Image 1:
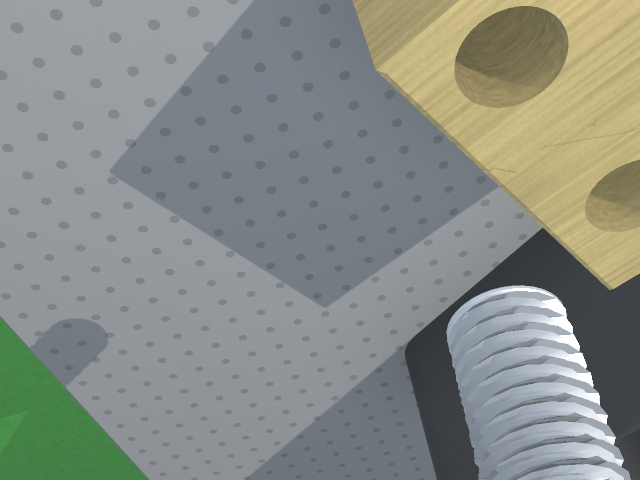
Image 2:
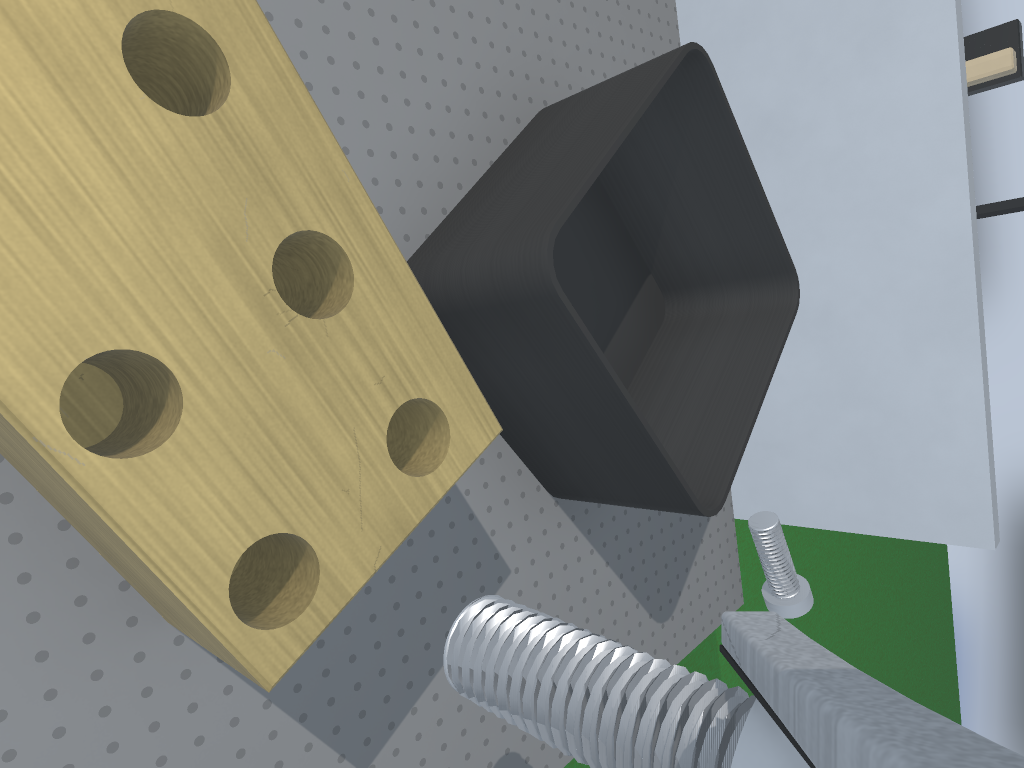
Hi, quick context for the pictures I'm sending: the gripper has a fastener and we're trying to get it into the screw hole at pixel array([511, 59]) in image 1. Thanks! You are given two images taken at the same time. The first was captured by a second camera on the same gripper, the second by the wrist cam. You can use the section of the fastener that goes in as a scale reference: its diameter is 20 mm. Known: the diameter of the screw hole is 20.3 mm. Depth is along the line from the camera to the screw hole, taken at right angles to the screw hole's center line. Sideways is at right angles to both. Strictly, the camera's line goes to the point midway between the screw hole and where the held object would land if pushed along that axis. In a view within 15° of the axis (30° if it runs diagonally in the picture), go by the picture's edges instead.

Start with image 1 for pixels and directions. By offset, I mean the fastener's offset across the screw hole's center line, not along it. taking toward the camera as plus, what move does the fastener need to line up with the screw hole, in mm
+18.9 mm
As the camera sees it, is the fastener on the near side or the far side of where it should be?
the far side
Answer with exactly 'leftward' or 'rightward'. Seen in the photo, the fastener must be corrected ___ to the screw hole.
rightward
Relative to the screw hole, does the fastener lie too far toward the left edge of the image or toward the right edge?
It lies too far toward the left edge.
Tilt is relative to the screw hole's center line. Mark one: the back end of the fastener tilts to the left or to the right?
left
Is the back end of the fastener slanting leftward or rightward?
It slants leftward.
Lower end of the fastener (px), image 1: [504, 323]
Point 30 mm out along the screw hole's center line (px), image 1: [572, 167]
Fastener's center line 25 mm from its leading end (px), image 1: [546, 461]
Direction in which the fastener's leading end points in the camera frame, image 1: [-0.07, -0.70, 0.71]
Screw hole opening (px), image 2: [276, 580]
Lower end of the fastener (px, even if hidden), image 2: [479, 643]
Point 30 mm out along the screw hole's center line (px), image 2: [350, 611]
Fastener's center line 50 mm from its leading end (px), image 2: [709, 751]
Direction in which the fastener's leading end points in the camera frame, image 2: [-0.70, -0.03, 0.71]
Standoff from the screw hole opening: 37.4 mm
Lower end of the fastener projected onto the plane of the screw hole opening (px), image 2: [375, 604]
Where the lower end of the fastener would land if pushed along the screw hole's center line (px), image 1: [448, 176]
